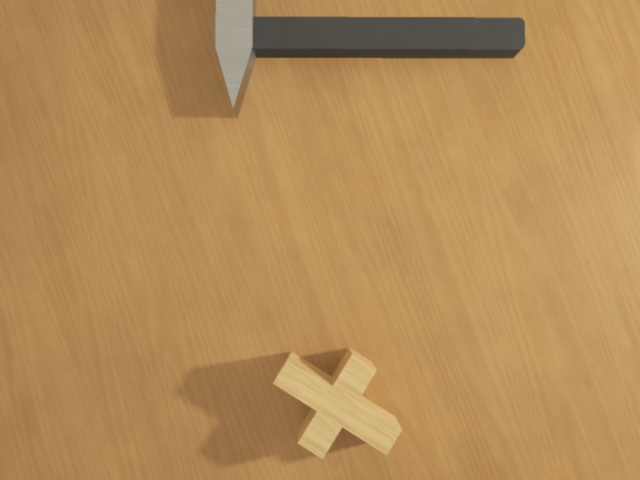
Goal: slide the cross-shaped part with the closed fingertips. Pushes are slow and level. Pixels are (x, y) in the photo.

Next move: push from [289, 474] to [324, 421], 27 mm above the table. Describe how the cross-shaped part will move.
It slides along with almost no turn.
